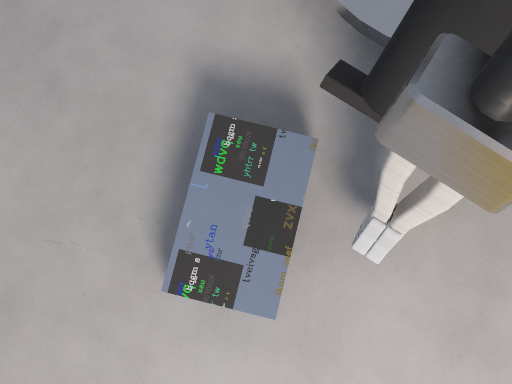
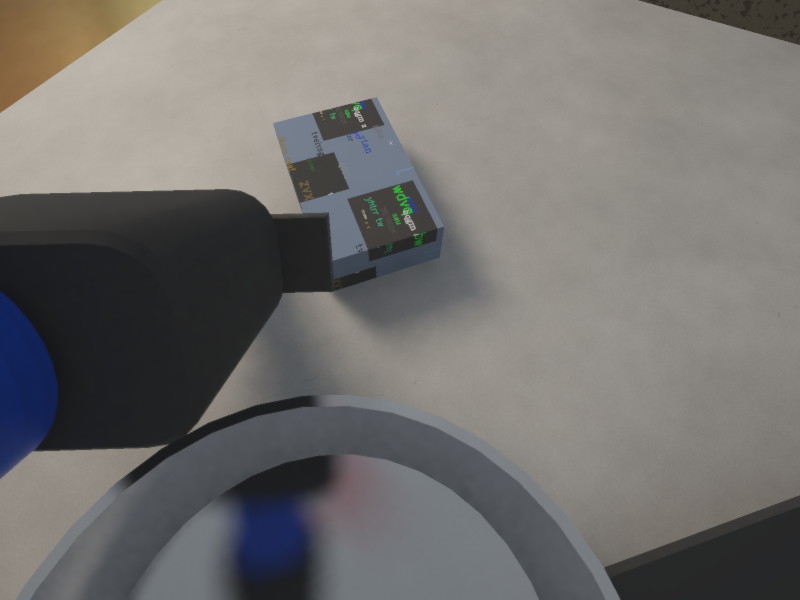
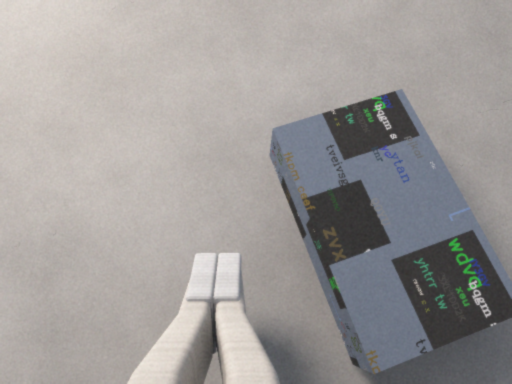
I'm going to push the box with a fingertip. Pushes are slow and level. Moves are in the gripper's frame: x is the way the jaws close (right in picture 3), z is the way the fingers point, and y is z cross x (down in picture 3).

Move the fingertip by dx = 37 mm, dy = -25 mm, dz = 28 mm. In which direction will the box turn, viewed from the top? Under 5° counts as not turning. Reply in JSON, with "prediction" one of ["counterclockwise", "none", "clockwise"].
{"prediction": "clockwise"}

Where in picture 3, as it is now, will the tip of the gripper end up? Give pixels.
(323, 174)
